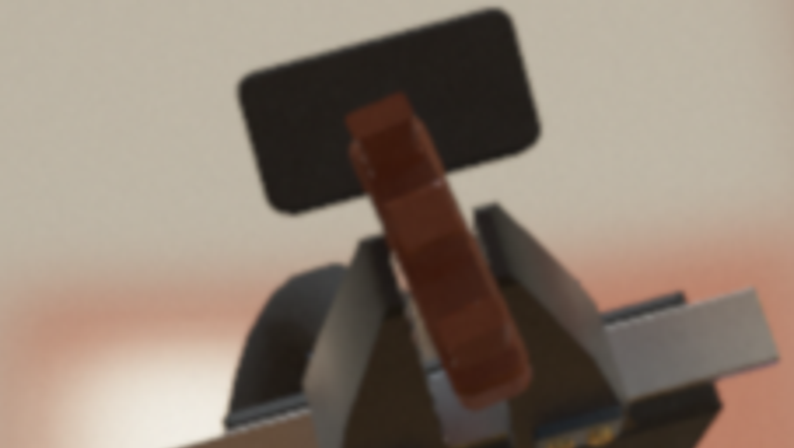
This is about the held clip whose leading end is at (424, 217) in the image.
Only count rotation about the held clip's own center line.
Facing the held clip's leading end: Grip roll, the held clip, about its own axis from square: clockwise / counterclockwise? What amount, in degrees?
8 degrees counterclockwise

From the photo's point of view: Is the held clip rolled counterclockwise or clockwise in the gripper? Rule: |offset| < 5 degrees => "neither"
counterclockwise
